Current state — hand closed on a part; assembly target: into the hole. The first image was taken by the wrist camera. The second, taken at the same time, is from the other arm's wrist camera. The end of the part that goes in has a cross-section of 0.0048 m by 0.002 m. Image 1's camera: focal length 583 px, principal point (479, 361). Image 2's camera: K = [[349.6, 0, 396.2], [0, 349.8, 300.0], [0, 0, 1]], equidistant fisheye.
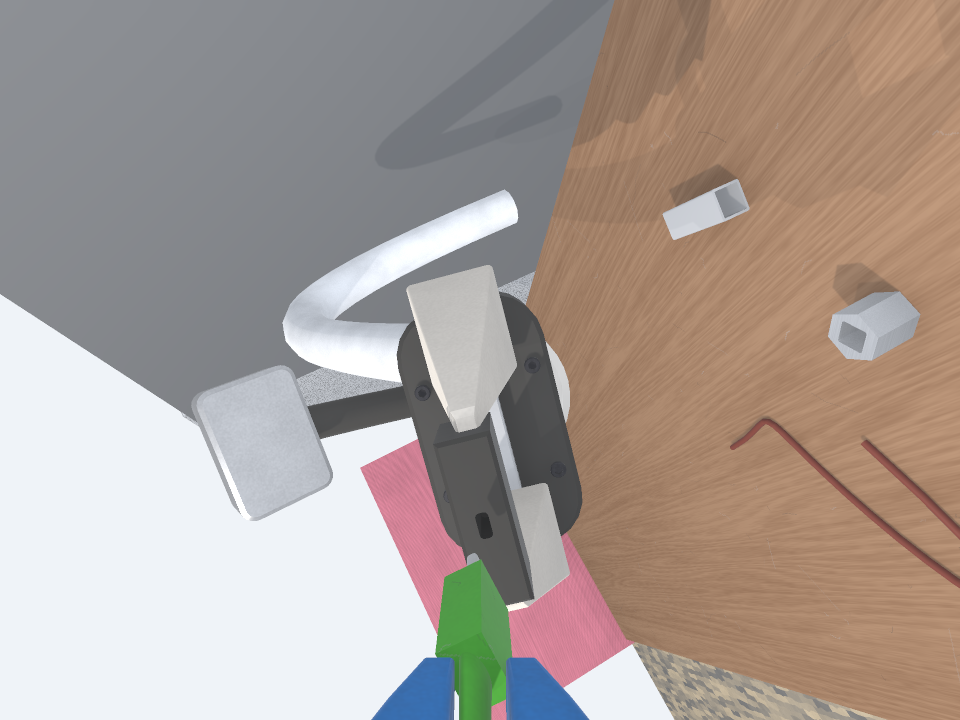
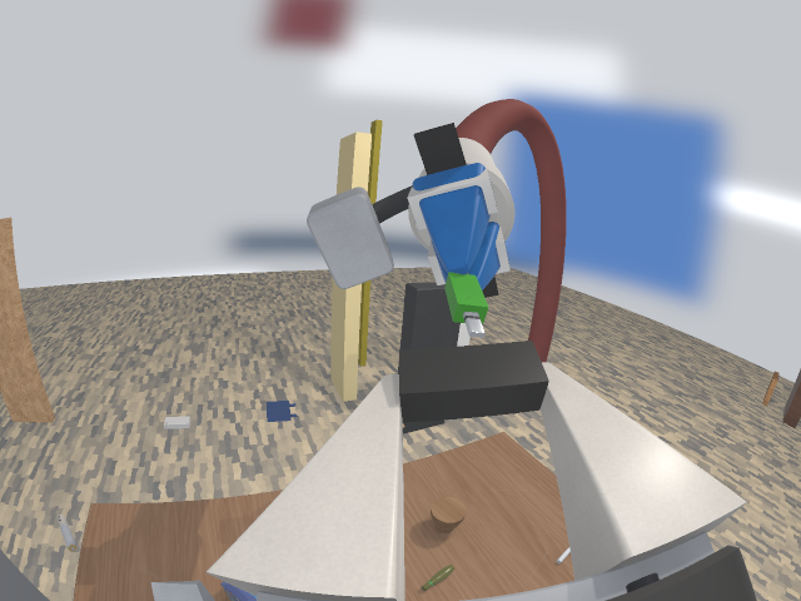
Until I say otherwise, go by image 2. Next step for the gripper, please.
Twist the part 12° clockwise, as seen from its back end. Shift the part 4.4 mm left and 1.4 mm farther from the camera. Then slide it straight in.

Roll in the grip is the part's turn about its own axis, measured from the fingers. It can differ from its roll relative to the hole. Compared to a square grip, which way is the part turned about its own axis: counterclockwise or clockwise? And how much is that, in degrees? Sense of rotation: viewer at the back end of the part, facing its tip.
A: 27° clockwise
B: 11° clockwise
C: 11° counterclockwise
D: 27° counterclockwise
D
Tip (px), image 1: (476, 564)
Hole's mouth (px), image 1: (484, 525)
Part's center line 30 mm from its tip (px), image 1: (475, 669)
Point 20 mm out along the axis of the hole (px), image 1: (482, 578)
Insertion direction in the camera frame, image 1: [0.02, -0.15, 0.99]
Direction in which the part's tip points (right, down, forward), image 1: [0.00, -0.12, 0.99]
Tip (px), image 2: (477, 334)
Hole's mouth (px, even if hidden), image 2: (466, 358)
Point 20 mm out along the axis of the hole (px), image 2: (457, 315)
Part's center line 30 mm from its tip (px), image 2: (460, 283)
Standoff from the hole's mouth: 7.0 mm
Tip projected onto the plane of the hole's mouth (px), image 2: (481, 351)
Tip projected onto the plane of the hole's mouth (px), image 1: (477, 547)
